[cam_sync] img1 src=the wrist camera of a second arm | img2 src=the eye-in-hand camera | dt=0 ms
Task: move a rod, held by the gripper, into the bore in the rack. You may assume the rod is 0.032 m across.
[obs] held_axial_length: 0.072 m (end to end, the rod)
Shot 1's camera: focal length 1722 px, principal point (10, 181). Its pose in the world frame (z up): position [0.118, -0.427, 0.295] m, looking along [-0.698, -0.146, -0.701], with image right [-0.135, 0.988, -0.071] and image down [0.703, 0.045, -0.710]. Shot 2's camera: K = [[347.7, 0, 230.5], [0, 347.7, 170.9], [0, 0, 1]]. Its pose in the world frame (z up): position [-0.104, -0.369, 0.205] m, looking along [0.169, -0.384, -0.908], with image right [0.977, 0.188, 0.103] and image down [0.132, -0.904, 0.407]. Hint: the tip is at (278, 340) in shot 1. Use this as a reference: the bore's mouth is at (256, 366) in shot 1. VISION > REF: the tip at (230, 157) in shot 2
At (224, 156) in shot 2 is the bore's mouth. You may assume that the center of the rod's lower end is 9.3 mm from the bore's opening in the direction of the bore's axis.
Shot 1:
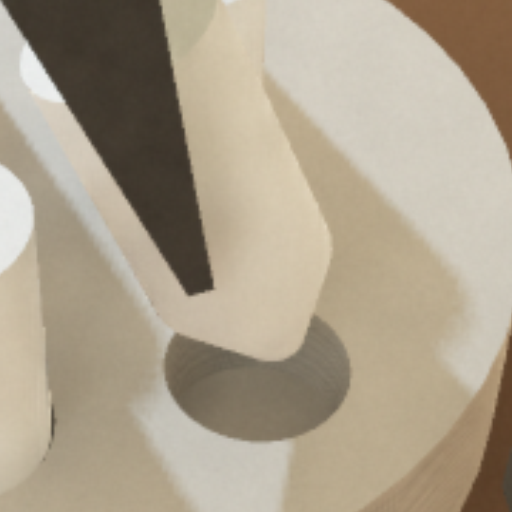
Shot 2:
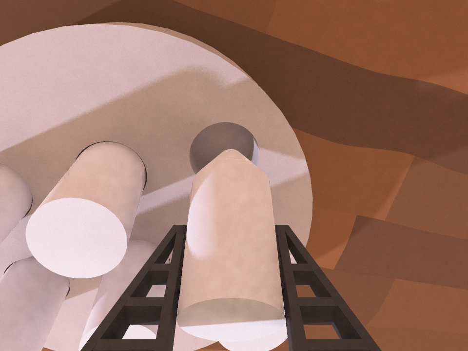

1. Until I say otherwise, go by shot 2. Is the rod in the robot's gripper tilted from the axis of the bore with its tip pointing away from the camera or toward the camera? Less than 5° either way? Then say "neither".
toward

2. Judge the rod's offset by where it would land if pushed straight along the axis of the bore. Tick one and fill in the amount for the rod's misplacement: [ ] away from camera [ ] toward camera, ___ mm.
Toward camera, 3 mm

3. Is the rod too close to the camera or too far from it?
Too close

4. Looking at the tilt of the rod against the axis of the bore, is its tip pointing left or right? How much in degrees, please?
right, 10°

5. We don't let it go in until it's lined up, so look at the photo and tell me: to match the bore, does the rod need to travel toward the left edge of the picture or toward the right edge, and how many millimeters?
Toward the left edge, 3 mm

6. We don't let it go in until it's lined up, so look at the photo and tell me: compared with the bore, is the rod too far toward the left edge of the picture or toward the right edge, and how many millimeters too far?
Toward the right edge, 3 mm
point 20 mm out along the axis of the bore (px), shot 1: (260, 292)
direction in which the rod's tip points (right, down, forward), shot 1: [0.42, 0.70, 0.58]
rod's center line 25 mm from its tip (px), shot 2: (230, 200)
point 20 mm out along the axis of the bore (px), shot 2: (228, 173)
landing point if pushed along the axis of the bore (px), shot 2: (228, 149)
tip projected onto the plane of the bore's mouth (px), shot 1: (276, 374)
